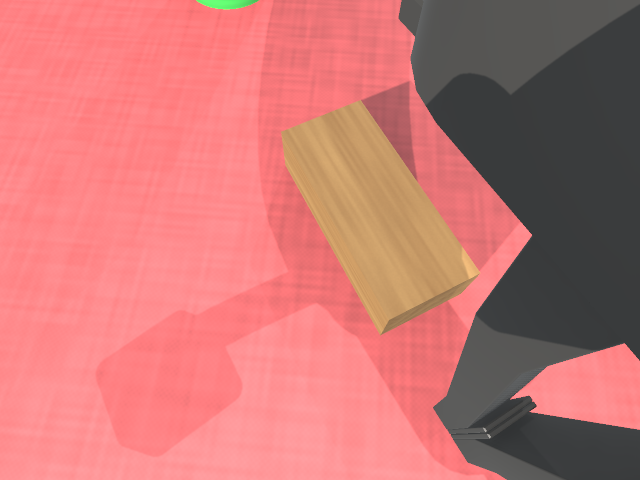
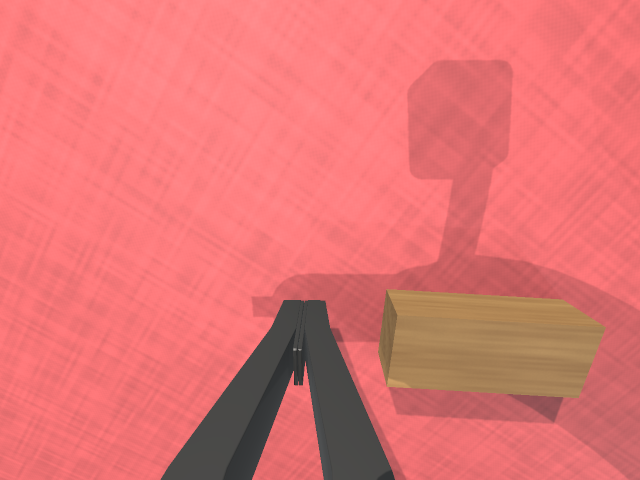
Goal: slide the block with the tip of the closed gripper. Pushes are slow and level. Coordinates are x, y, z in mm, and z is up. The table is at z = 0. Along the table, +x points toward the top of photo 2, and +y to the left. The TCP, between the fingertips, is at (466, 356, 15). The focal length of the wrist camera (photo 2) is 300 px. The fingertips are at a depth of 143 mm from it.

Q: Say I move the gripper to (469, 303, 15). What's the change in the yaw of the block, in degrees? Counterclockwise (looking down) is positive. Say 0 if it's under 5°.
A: -7

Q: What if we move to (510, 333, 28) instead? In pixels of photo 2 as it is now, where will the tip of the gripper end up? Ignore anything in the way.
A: (360, 233)

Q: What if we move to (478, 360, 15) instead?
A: (296, 293)

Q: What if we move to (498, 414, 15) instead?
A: (173, 252)
